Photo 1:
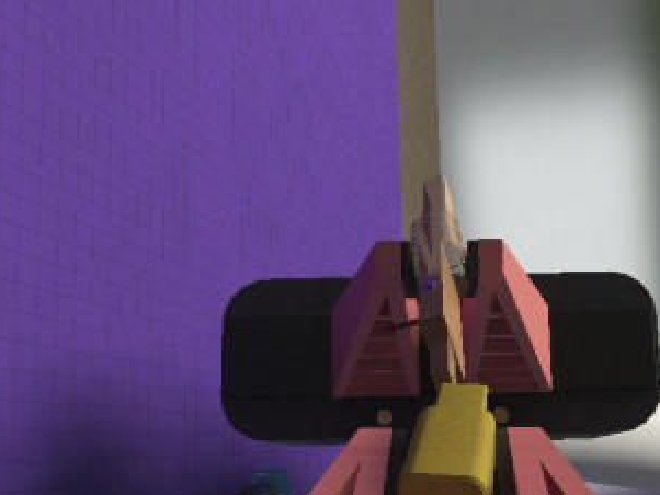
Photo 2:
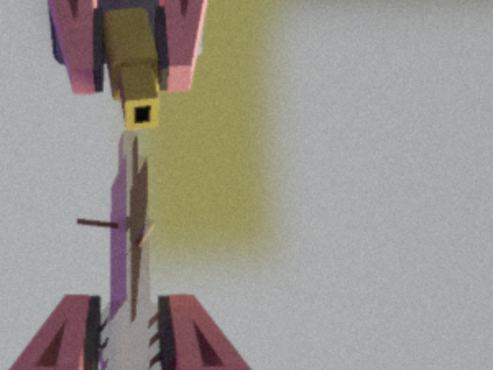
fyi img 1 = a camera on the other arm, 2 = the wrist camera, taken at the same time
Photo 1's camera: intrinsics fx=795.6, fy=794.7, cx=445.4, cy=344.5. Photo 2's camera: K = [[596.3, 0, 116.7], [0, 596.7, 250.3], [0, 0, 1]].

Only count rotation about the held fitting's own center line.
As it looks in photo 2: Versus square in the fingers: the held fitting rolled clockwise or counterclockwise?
Clockwise
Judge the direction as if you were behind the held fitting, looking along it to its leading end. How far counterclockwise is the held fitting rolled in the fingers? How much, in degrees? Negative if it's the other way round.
-14.6
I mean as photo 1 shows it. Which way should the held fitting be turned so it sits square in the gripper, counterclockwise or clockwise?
Clockwise
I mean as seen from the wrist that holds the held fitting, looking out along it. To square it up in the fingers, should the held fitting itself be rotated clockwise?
No
